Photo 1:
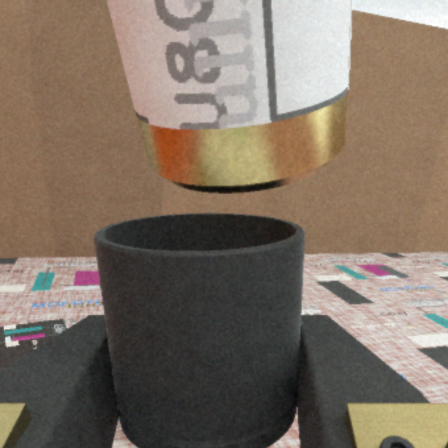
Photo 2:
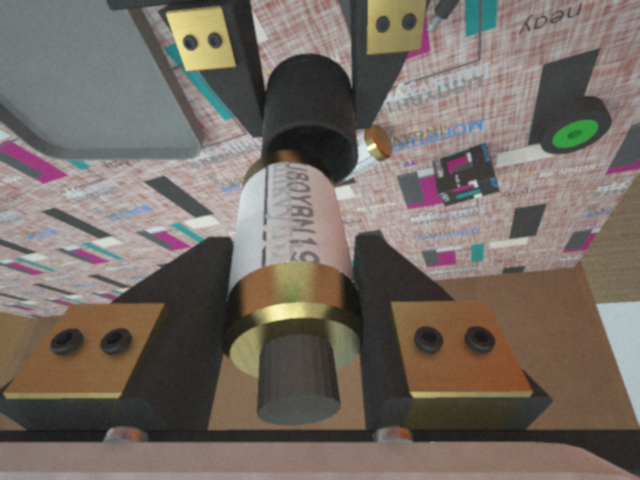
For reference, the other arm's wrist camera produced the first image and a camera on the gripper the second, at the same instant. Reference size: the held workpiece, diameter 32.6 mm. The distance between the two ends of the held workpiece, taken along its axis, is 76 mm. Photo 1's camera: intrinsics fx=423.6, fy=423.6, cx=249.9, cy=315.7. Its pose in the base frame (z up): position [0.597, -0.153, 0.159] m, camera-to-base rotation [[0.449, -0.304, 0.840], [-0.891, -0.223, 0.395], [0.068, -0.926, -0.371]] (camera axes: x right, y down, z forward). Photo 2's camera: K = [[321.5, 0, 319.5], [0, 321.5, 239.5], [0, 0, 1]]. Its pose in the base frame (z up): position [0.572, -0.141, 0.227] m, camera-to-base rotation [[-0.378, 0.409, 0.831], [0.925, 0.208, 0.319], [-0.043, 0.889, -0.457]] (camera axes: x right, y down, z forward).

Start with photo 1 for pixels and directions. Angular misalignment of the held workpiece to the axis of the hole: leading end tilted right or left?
Right

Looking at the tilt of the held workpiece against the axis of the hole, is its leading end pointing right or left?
Right

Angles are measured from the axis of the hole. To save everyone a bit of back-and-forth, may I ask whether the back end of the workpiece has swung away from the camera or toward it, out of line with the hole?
Toward
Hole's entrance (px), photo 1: [201, 228]
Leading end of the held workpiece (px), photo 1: [247, 157]
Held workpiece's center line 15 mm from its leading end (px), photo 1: [236, 54]
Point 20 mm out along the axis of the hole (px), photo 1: [196, 103]
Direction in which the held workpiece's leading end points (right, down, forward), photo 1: [0.10, 0.76, 0.64]
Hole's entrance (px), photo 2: [310, 160]
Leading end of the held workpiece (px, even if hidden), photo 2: [288, 188]
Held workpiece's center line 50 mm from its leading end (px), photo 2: [294, 302]
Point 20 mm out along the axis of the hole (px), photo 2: [310, 204]
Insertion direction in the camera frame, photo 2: [-0.02, -0.88, 0.47]
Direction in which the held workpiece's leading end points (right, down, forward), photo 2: [-0.10, -0.69, 0.72]
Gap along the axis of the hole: 0.0119 m
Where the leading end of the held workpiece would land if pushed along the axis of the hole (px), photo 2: [289, 163]
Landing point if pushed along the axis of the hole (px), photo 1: [247, 227]
